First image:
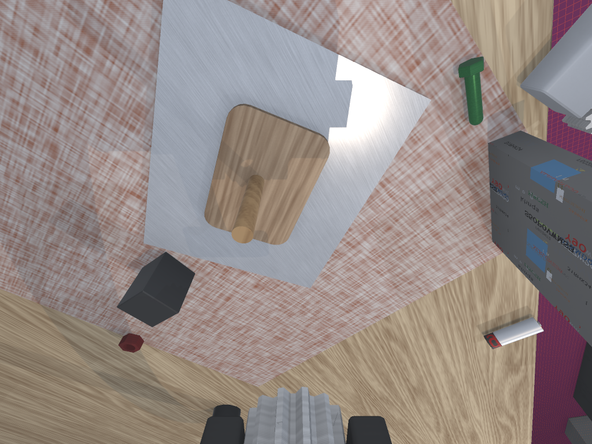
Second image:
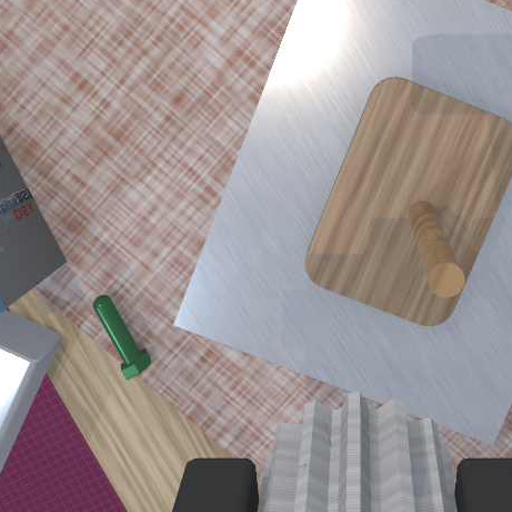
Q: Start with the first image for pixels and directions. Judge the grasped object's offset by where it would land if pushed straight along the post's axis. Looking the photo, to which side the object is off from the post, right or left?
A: Right

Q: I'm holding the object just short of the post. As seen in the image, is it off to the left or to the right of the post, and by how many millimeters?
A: To the right, 26.5 mm

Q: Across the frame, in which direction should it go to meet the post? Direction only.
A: left

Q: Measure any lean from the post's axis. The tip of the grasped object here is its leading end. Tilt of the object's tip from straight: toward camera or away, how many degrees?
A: Away, 14°

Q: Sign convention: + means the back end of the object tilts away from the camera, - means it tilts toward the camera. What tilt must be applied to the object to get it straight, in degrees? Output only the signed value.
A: +14

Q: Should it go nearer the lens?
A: Yes

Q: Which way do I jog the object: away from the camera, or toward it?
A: toward
